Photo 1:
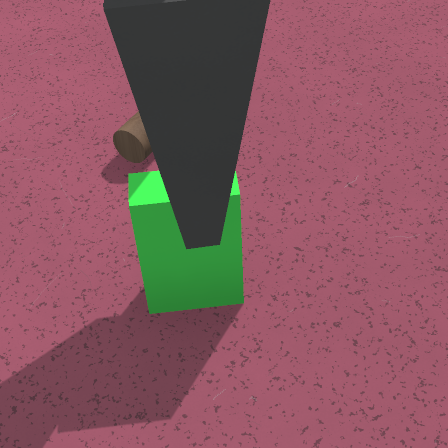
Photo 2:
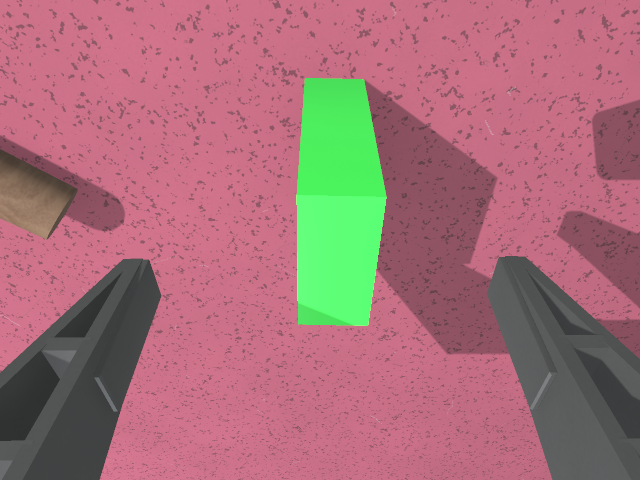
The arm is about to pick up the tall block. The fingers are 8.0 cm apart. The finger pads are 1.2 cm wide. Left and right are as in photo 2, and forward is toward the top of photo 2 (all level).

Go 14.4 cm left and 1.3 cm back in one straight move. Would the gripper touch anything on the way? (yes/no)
no
